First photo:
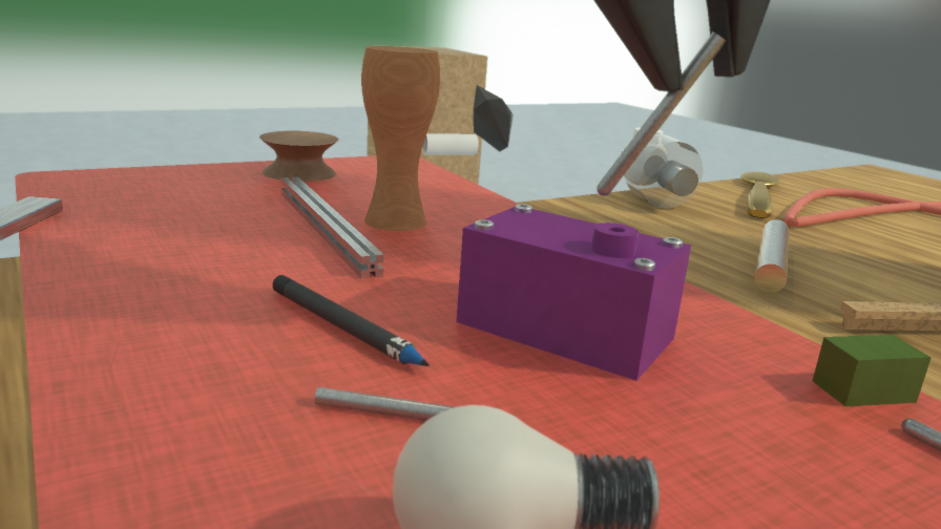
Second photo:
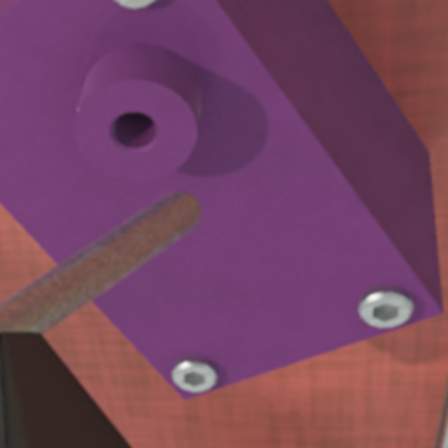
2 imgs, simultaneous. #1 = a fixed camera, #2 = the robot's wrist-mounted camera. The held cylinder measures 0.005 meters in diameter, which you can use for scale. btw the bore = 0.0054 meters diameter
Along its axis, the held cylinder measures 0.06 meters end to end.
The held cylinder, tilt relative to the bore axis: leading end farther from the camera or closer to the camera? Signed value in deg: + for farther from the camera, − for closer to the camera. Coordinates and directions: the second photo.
11
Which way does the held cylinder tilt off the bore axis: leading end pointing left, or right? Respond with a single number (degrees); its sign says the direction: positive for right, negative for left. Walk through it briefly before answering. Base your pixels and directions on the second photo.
Leading end at [190, 205]
30 mm back along its center line: [29, 313]
If it were straight, that would be at [162, 402]
The difference has a component of 145.6 px left
At about 10.49 px/mm, that's 145.6 / 10.49 = 13.9 mm
Its back end leans asin(13.9 / 30) = 28° that way, so its leading end points right
So: 28
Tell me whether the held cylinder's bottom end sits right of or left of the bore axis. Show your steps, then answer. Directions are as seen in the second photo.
Leading end at [190, 205], bore at [134, 132]
Gap along the axis ≈ 12.2 mm
Pushed straight in, it lands at [199, 141]
Its miss has a component of 66.1 px right
Scale that way ≈ 8.39 px/mm
Offset = 66.1 / 8.39 = 7.9 mm
So: right
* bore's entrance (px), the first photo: [616, 229]
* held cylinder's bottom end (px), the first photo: [599, 194]
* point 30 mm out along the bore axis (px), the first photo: [629, 140]
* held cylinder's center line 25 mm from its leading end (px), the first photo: [647, 131]
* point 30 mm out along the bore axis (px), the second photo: [98, 300]
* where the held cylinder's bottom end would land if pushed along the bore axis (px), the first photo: [595, 229]
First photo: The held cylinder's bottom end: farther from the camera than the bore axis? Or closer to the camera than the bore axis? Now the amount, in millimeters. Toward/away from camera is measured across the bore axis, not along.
3.6 mm closer
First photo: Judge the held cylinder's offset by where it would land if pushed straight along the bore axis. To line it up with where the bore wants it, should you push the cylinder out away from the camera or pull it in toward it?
Push out
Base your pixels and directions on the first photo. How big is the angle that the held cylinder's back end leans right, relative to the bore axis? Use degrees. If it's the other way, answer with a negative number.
29
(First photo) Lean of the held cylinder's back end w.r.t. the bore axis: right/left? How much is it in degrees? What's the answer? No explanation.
29° right
